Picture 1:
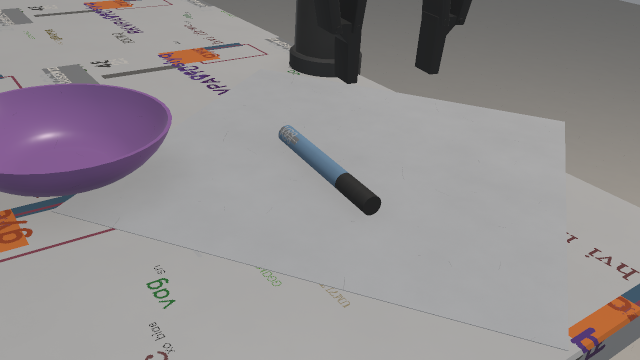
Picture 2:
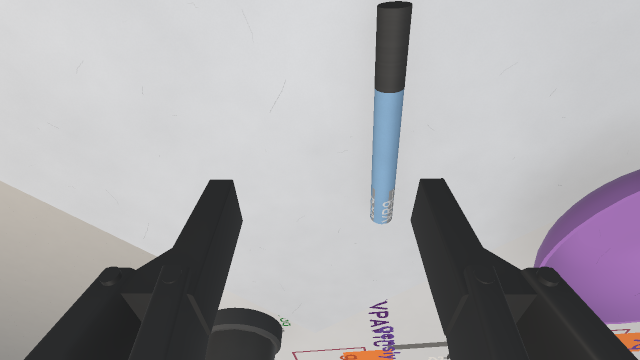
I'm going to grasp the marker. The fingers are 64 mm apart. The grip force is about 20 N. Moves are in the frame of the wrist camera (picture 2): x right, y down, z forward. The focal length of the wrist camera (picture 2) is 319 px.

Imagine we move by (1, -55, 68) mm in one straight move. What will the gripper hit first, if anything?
The marker

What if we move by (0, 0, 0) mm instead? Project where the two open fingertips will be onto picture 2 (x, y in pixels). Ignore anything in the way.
(238, 201) and (414, 201)

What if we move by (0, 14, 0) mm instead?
(238, 239) and (414, 238)

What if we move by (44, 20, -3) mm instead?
(358, 258) and (541, 258)

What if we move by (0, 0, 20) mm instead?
(250, 198) and (400, 197)

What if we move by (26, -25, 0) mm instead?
(310, 133) and (488, 132)

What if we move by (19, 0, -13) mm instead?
(288, 204) and (486, 203)
